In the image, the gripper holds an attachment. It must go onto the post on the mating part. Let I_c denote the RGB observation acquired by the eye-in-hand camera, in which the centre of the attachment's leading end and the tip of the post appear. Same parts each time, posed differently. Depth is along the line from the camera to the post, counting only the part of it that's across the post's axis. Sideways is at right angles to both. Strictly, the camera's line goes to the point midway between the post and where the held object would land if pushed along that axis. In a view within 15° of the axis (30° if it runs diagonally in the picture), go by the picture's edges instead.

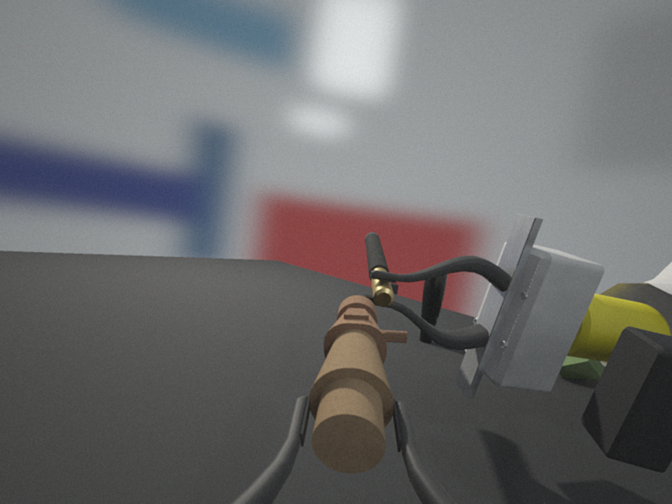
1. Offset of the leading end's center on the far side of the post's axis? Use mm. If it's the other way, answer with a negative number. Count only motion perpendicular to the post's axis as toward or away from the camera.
-1.9
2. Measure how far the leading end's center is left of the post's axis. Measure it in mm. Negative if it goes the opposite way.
15.1
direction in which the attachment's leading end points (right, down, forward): [0.09, -0.28, 0.96]

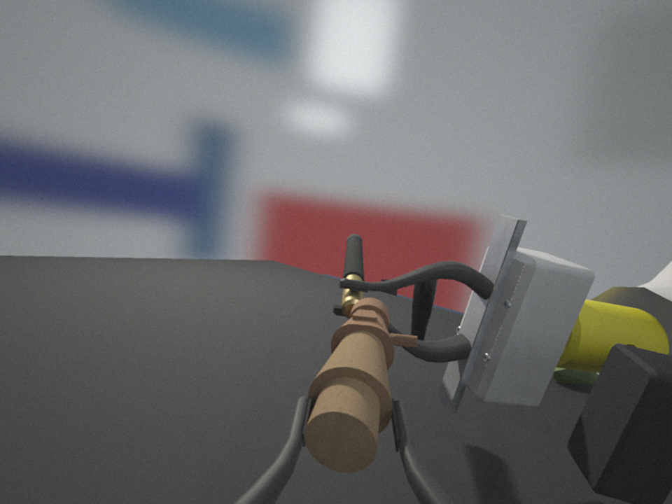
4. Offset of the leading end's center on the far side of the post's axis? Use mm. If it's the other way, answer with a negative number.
2.0
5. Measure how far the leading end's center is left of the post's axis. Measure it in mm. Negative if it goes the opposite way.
-9.1
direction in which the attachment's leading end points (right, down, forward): [0.20, -0.26, 0.94]

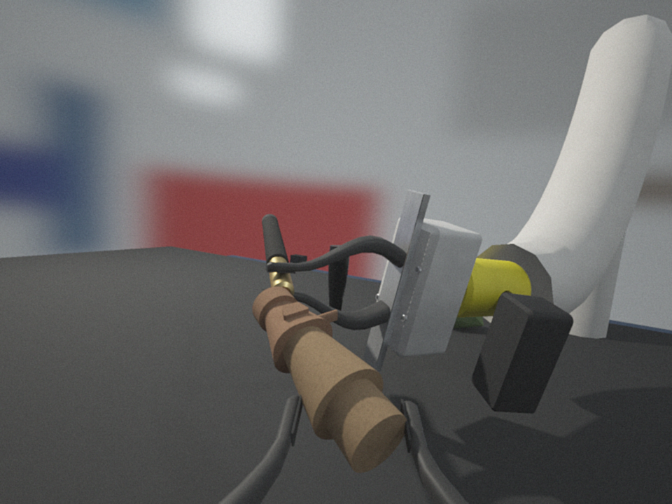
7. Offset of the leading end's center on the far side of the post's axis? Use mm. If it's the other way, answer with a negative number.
-2.3
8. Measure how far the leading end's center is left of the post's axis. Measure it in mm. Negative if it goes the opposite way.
6.3
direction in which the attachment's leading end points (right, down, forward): [-0.53, -0.37, 0.76]

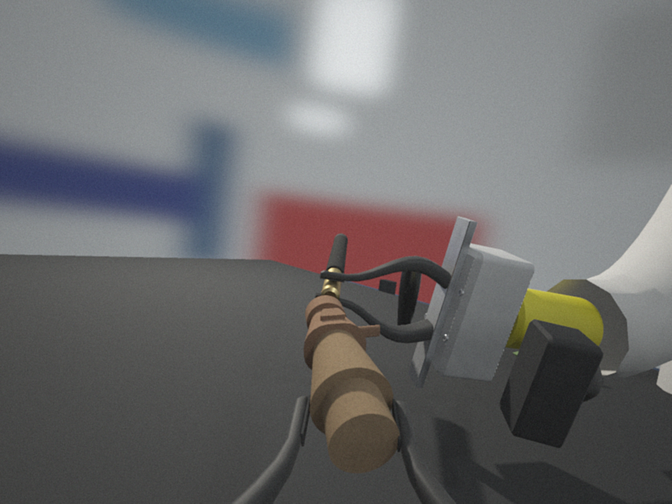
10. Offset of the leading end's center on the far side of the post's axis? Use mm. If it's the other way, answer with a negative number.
-6.4
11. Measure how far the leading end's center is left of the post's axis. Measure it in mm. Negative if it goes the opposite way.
1.4
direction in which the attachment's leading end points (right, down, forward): [-0.17, -0.28, 0.95]

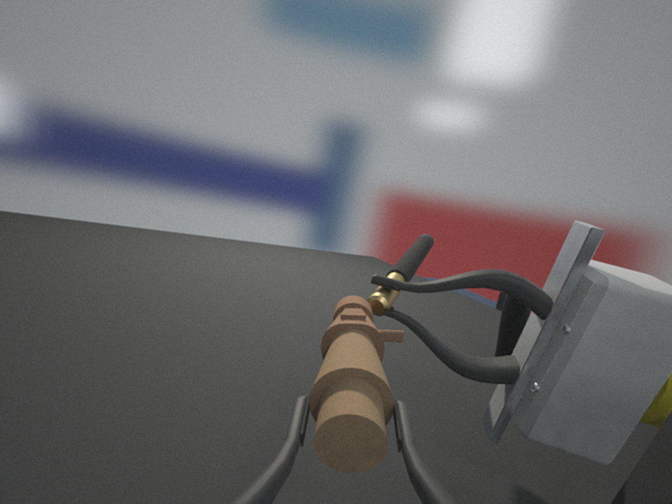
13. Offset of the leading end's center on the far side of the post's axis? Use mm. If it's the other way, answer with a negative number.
8.9
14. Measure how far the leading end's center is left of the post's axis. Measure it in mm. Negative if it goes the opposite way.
7.4
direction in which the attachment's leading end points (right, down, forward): [0.06, -0.27, 0.96]

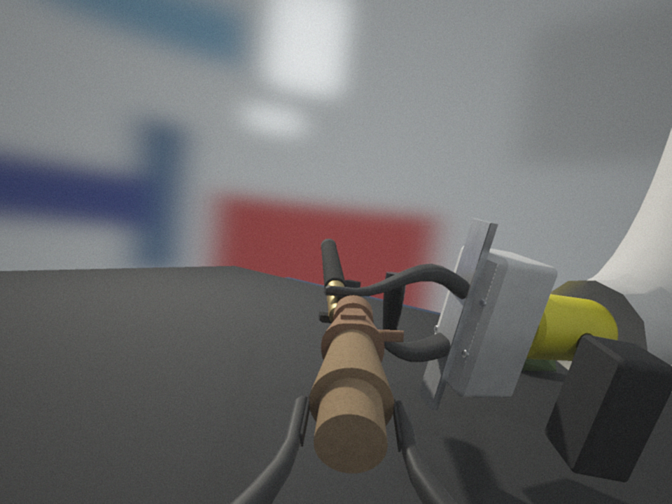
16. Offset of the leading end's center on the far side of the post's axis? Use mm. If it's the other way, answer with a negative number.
-1.7
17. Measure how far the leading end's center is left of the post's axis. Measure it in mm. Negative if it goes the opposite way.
-7.2
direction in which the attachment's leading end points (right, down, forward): [0.06, -0.27, 0.96]

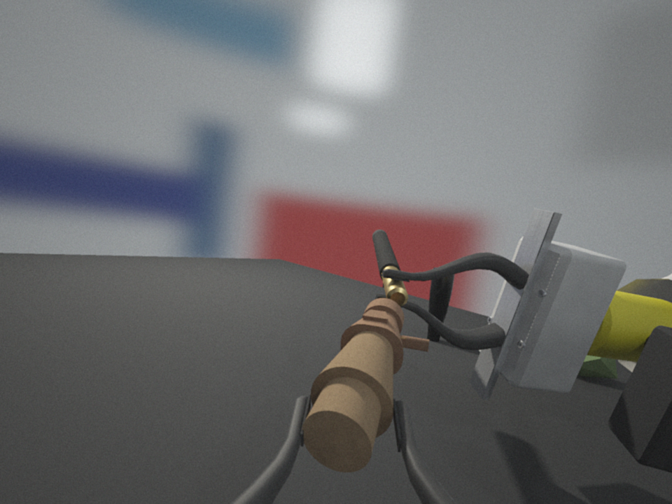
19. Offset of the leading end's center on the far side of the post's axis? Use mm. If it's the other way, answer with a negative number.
1.1
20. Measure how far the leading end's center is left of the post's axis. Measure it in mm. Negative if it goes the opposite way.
8.8
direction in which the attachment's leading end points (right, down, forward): [0.31, -0.26, 0.92]

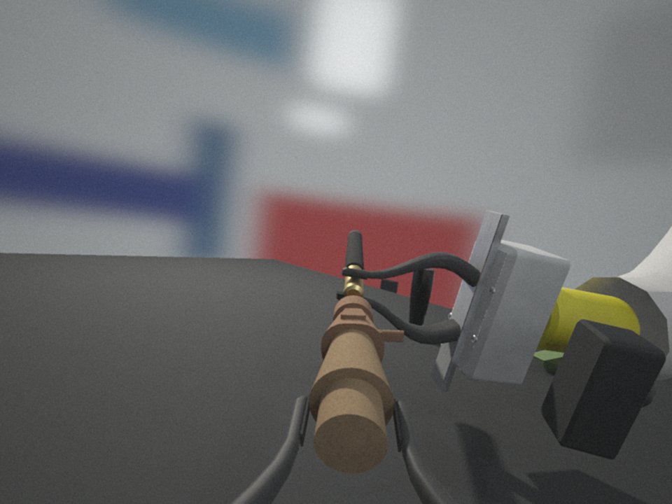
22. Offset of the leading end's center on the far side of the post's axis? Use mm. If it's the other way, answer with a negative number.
0.0
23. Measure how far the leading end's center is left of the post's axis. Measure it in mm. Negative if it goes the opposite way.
0.0
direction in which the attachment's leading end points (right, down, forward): [0.06, -0.27, 0.96]
